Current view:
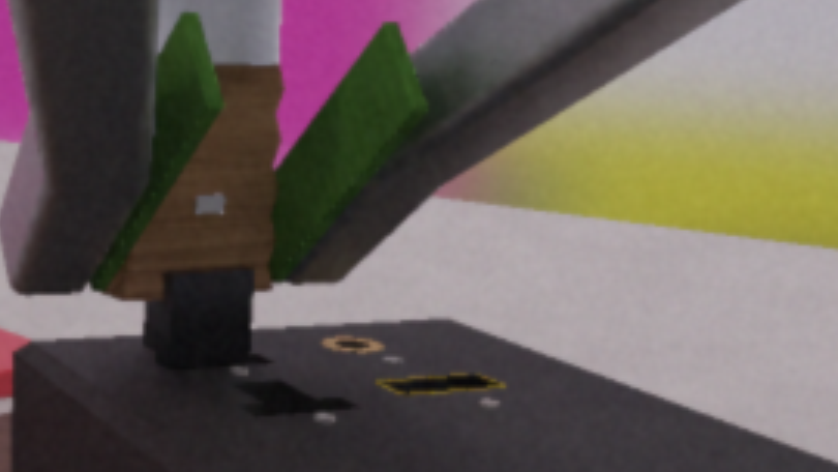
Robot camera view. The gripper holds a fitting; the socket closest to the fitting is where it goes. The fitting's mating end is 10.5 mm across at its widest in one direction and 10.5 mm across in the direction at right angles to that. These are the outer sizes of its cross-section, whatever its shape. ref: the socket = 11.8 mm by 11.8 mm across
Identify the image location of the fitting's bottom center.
(184, 355)
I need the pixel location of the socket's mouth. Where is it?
(204, 353)
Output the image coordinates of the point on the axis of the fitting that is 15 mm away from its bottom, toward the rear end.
(190, 221)
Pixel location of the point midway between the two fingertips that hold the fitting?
(178, 248)
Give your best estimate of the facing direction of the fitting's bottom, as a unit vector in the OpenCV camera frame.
[-0.05, 0.98, 0.20]
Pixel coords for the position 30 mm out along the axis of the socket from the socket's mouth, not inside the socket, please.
(218, 83)
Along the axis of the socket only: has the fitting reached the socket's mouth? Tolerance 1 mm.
Yes
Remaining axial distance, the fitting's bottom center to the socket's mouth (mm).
0.2 mm
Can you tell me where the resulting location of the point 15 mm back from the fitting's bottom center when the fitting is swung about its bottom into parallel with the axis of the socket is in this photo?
(190, 221)
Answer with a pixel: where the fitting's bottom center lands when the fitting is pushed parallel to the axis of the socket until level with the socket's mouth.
(184, 356)
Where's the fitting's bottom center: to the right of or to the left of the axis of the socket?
Left
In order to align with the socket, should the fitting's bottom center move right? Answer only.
Yes
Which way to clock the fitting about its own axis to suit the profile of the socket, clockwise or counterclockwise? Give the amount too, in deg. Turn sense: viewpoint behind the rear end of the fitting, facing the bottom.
Clockwise, 8°
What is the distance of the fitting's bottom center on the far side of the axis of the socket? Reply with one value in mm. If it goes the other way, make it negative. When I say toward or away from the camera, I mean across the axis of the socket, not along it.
-1.7
